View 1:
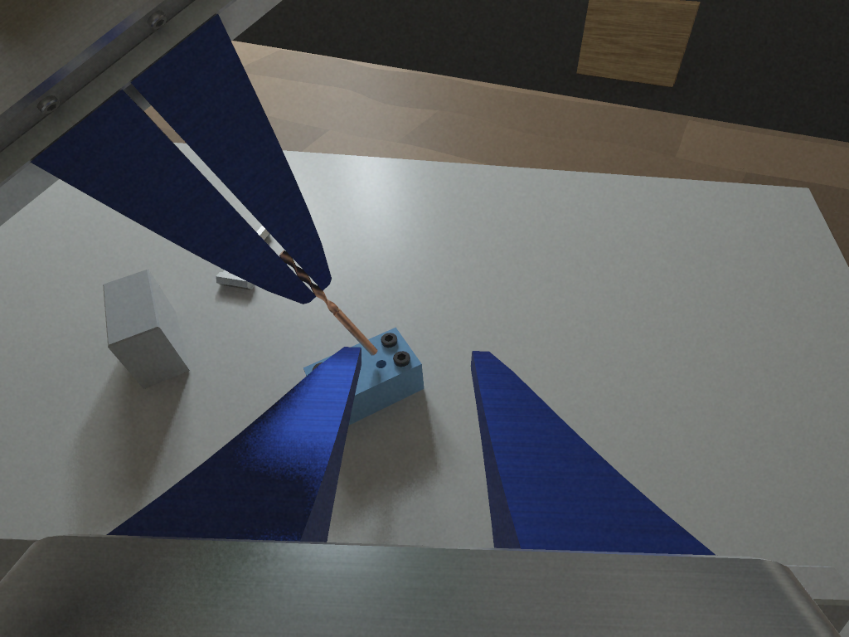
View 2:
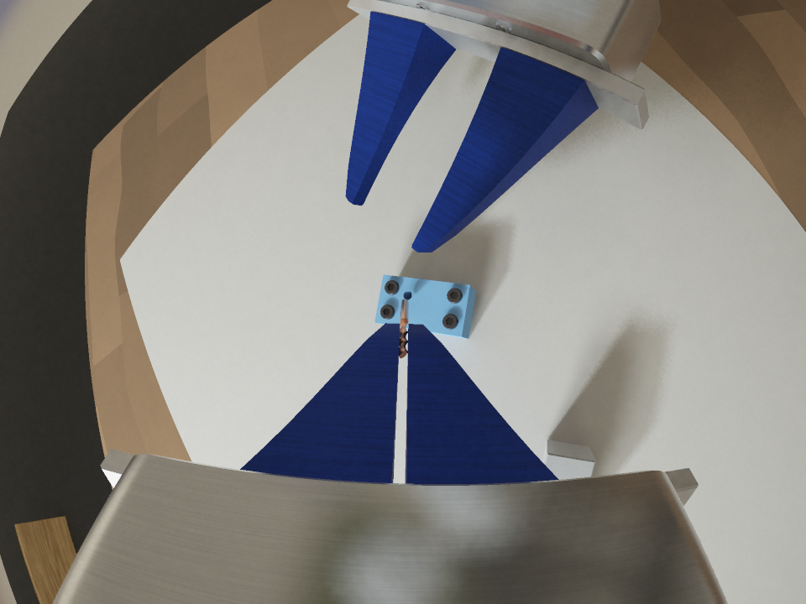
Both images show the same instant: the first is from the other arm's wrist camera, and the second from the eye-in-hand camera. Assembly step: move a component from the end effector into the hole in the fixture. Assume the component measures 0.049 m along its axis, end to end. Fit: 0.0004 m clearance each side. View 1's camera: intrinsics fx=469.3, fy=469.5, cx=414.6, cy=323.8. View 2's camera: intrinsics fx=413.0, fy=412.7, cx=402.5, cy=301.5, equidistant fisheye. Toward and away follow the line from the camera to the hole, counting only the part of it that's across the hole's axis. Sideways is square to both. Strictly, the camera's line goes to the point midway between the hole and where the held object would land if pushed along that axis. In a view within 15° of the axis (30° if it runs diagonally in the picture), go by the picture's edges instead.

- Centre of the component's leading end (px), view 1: (374, 352)
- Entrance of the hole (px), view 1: (381, 364)
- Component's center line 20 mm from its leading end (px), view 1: (340, 315)
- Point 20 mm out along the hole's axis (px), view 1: (373, 328)
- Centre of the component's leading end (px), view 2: (404, 302)
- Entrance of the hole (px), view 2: (407, 295)
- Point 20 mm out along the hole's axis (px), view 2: (390, 287)
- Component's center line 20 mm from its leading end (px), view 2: (404, 319)
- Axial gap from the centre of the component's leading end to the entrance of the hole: 3.4 mm
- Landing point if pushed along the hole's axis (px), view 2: (407, 303)
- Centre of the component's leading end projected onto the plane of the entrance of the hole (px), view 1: (376, 358)
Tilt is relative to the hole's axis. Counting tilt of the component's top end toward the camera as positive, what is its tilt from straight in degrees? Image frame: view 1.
-19.3°
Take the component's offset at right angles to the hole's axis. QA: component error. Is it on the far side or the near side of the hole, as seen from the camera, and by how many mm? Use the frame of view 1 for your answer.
Far side, 3.1 mm
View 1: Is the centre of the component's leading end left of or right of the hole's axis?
Left
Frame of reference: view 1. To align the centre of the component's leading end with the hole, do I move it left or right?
Right
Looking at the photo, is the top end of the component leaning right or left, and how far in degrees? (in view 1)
Left, 27.4°
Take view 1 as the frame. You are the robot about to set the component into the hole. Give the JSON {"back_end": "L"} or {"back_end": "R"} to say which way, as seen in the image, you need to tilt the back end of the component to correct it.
{"back_end": "R"}
